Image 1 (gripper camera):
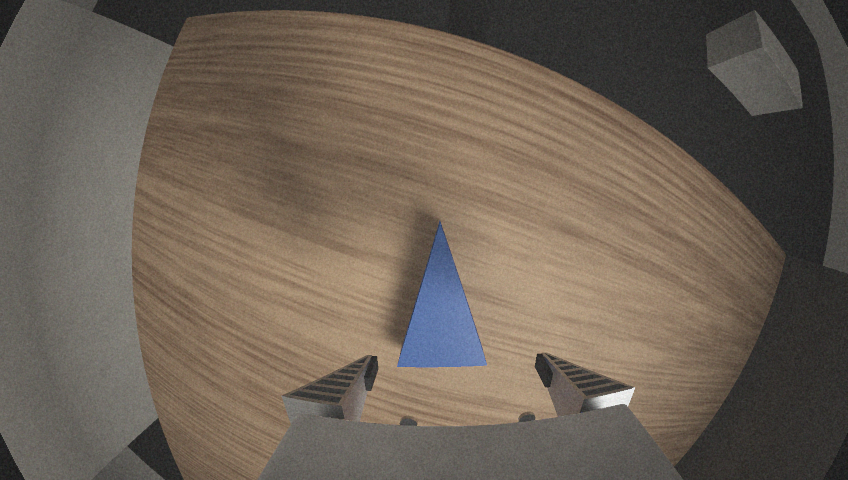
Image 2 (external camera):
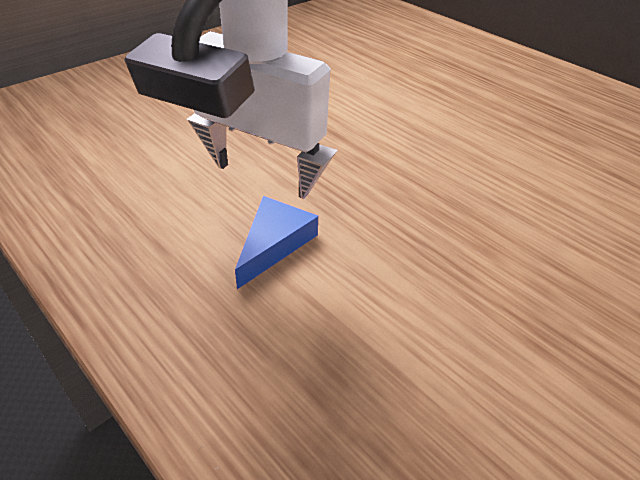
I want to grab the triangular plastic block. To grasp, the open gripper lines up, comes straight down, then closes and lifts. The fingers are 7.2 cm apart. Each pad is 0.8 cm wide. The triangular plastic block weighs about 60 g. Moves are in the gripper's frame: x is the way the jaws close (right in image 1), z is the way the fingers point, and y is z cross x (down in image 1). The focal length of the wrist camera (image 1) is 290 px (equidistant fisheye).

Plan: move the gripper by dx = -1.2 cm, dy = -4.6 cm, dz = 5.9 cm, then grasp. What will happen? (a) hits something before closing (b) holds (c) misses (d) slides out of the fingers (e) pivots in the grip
b
